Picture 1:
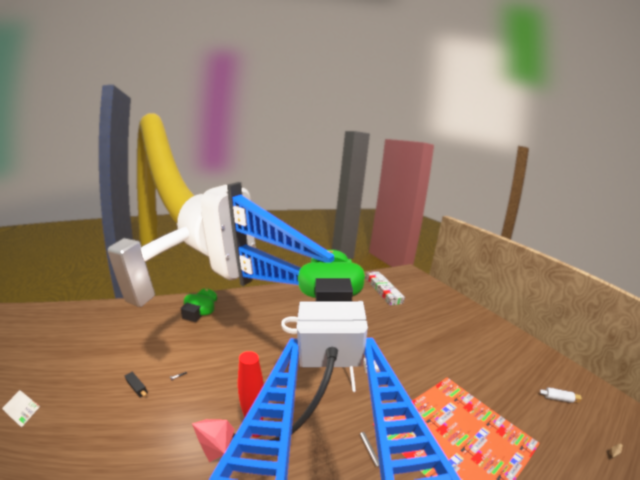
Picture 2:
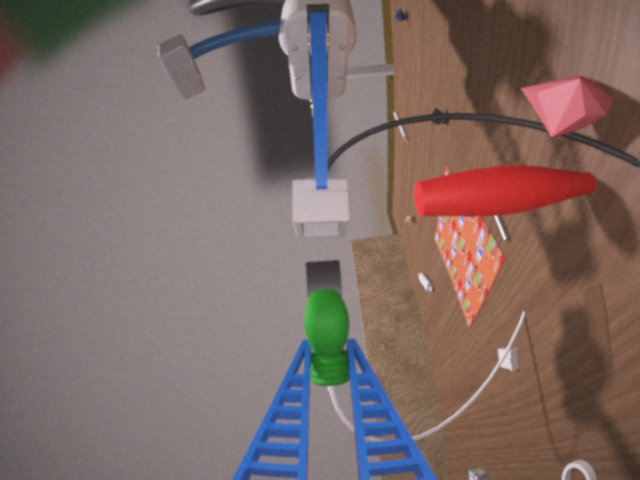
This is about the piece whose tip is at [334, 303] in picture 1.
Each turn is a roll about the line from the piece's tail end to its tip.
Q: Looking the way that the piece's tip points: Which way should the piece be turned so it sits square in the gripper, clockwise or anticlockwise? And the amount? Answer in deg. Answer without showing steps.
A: 1 degree clockwise
